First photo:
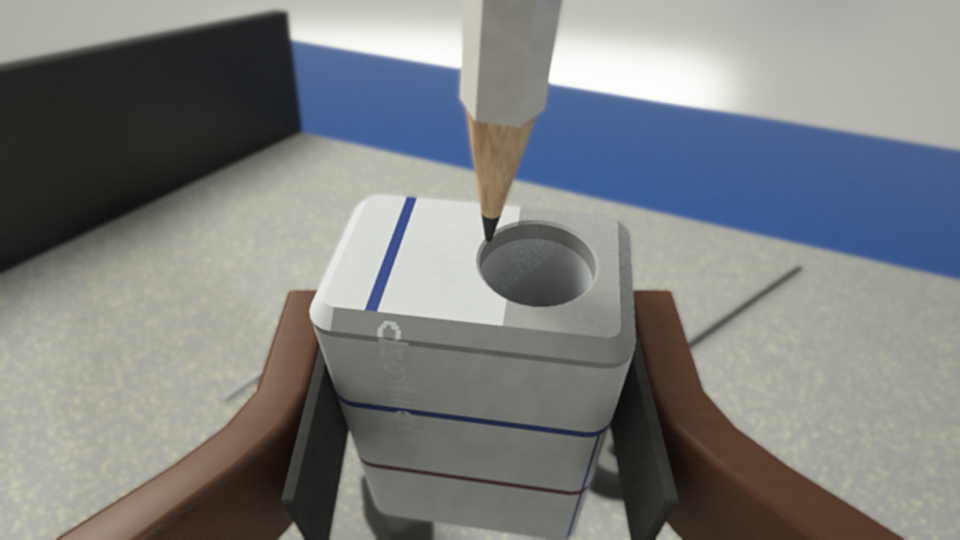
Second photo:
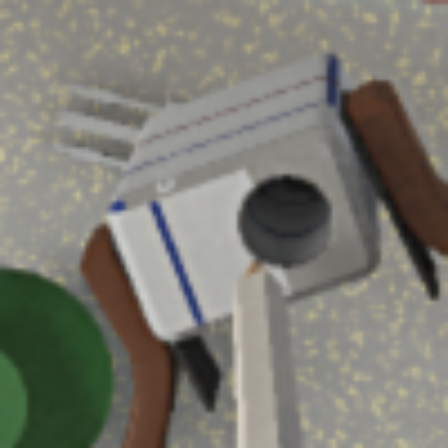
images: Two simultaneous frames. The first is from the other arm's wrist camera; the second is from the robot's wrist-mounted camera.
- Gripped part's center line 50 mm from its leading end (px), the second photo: (264, 379)
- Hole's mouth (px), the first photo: (537, 260)

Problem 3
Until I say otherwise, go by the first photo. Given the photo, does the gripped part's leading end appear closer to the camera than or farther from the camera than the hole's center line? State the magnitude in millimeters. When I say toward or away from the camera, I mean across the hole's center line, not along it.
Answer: Closer, 2.2 mm

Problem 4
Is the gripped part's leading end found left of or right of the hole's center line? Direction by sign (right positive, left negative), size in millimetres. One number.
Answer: -5.6
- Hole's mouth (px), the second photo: (286, 222)
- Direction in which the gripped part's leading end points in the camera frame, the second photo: [-0.01, -0.46, 0.89]
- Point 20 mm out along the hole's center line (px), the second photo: (282, 263)
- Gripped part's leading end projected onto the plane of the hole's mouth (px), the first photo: (488, 271)

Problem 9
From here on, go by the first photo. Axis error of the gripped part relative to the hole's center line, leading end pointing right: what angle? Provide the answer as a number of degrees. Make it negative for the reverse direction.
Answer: -4

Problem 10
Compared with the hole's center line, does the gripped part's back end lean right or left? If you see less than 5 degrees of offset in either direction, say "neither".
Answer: neither
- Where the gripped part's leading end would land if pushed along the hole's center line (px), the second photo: (257, 251)
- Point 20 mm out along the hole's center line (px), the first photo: (552, 106)
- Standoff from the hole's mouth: 5.0 mm
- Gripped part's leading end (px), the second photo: (255, 261)
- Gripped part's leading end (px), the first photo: (488, 239)

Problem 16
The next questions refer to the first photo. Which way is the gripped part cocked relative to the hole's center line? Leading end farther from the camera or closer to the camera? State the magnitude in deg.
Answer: Farther, 1 degree

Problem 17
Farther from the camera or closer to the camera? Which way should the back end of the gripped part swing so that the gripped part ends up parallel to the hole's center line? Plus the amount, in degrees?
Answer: Farther, 1 degree

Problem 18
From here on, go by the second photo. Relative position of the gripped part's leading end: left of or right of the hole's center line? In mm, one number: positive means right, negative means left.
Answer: -3.7

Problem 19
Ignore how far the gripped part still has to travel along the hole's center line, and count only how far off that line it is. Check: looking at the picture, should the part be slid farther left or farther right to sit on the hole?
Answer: Farther right
